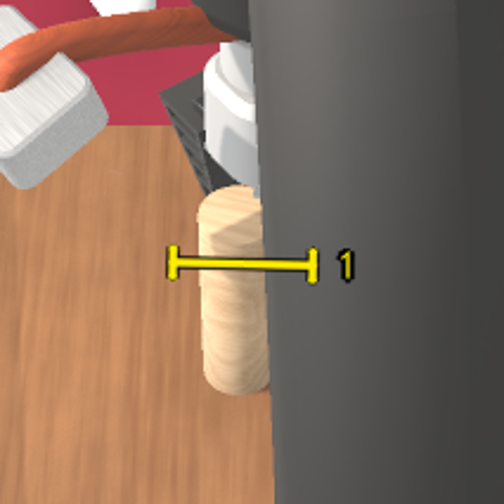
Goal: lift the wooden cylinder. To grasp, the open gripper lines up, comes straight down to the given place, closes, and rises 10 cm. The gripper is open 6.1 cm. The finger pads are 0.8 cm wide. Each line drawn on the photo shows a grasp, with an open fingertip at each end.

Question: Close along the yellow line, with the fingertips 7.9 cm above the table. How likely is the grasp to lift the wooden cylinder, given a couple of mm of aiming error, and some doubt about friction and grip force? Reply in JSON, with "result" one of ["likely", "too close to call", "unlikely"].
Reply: {"result": "likely"}
